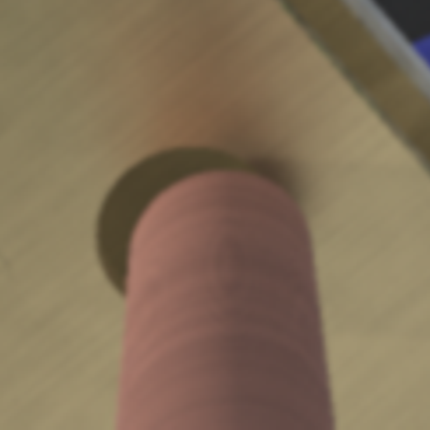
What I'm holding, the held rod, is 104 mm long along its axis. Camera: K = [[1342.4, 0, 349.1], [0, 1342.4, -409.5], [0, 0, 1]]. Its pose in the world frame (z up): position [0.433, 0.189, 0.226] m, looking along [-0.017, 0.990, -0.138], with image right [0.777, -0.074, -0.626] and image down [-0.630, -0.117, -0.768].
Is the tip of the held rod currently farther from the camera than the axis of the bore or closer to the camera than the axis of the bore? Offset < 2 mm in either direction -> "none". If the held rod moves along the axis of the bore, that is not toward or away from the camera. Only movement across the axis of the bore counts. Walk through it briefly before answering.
Tip at (221, 246), bore at (189, 233)
Gap along the axis ≈ 1.5 mm
Pushed straight in, it lands at (222, 239)
Its miss has a component of 5.2 px farther from the camera
Scale that way ≈ 7.02 px/mm
Offset = 5.2 / 7.02 = 0.7 mm
Answer: none
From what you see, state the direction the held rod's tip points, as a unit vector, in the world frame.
[-0.01, 1.00, 0.03]
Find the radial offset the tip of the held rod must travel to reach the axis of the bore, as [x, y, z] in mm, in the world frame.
[-2.8, 0.0, 3.5]
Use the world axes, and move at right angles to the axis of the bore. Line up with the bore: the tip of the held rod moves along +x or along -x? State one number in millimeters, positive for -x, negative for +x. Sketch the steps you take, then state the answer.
Move right ≈ -4.4 mm, along [0.74, 0.00, -0.68]
Move farther from the camera ≈ -0.7 mm, along [-0.68, 0.00, -0.74]
x: -4.4 × 0.74 + -0.7 × -0.68 = -2.8 mm
Answer: 2.8
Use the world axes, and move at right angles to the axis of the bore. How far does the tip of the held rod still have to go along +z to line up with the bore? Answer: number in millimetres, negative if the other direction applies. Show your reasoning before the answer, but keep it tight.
Move right ≈ -4.4 mm, along [0.74, 0.00, -0.68]
Move farther from the camera ≈ -0.7 mm, along [-0.68, 0.00, -0.74]
z: -4.4 × -0.68 + -0.7 × -0.74 = 3.5 mm
Answer: 3.5
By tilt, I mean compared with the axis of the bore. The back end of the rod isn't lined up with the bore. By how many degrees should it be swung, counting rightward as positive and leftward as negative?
-2°
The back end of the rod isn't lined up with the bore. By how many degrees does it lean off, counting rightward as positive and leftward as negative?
+2°
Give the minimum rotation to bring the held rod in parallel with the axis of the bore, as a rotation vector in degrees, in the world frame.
[-2, 0, -1]
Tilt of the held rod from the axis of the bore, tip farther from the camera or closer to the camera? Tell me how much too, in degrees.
1° closer
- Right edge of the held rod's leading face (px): (296, 245)
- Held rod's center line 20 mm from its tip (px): (223, 350)
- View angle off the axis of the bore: 32°
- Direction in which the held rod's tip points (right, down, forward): [-0.11, -0.14, 0.99]
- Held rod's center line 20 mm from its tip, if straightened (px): (218, 348)
